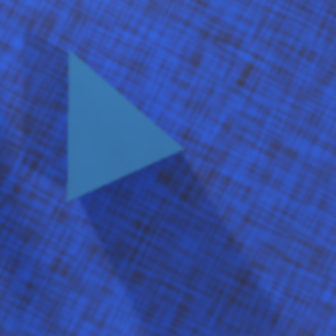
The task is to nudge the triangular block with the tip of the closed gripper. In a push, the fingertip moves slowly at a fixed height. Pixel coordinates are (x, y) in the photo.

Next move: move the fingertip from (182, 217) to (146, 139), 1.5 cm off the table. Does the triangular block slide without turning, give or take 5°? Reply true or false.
false
